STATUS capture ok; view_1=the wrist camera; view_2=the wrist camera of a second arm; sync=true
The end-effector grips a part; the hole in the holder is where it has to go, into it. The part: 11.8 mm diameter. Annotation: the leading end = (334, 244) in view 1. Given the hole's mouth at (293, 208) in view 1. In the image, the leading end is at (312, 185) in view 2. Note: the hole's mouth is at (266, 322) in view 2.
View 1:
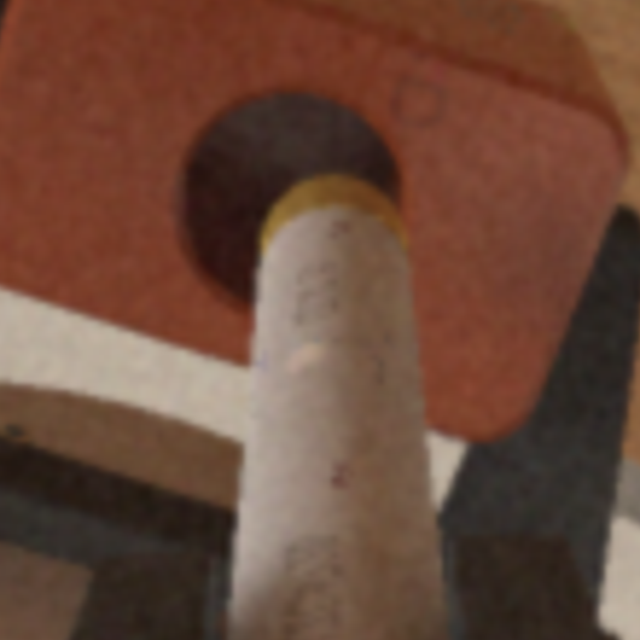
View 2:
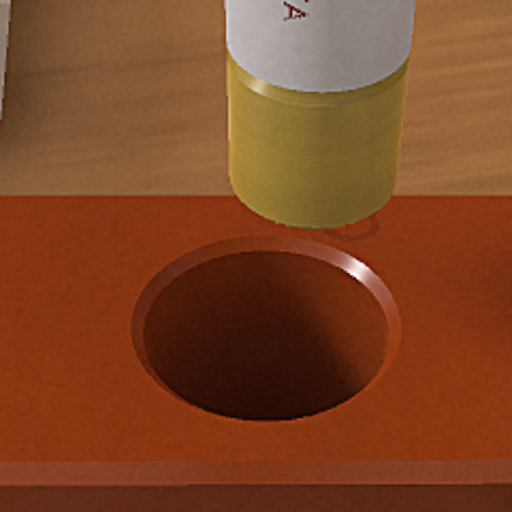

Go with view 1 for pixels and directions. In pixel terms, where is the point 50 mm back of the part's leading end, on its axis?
(336, 453)
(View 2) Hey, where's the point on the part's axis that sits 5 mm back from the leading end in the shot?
(315, 124)
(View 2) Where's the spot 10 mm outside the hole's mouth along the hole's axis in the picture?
(266, 218)
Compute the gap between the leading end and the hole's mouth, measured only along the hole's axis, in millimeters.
11.9 mm
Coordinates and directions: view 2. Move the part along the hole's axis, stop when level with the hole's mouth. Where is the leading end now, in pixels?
(308, 312)
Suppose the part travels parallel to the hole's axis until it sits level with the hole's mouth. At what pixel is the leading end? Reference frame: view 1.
(334, 207)
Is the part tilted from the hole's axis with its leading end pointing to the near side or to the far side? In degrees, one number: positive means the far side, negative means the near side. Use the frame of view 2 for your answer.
0
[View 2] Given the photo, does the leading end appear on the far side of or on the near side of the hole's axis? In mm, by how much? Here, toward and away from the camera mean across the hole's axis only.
far side, 1.3 mm
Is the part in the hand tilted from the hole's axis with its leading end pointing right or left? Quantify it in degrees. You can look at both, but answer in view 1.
0°
